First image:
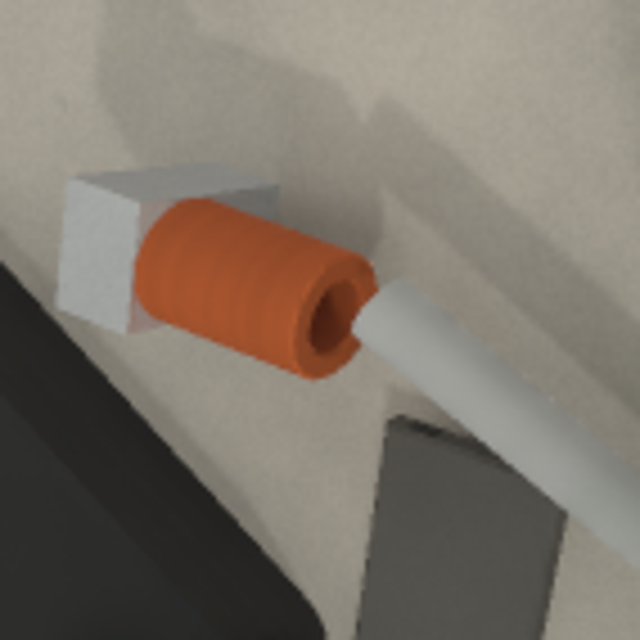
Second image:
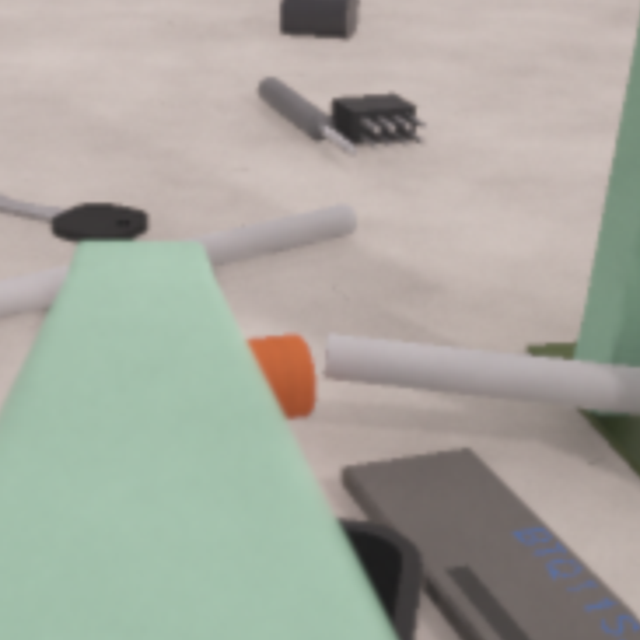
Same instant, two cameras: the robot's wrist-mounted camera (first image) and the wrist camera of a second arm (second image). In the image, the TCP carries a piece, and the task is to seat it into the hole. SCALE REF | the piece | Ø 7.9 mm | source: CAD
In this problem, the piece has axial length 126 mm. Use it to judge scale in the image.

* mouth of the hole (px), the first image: (337, 318)
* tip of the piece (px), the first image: (380, 306)
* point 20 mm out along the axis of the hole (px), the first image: (502, 381)
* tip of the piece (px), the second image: (325, 356)
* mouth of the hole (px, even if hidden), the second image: (302, 375)
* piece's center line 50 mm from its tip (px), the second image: (622, 389)
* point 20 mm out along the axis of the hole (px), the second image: (411, 362)
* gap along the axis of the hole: 5 mm
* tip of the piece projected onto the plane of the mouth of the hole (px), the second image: (296, 359)
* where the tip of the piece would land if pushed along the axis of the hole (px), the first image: (335, 289)

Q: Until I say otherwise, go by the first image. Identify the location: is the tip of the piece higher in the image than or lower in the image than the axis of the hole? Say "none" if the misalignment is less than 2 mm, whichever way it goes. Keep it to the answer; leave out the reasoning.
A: higher

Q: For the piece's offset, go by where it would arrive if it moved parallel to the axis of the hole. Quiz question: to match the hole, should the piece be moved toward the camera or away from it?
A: Away from it

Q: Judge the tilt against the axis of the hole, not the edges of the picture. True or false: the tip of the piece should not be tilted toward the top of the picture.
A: True

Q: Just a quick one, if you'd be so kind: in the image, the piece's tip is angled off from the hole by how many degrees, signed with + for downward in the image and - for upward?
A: -19°

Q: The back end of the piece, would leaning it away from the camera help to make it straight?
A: No

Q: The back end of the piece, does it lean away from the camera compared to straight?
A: Yes

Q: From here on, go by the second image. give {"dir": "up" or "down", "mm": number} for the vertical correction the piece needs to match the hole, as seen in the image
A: {"dir": "down", "mm": 3}

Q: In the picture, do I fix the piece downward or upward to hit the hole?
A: Fix it downward in the picture.
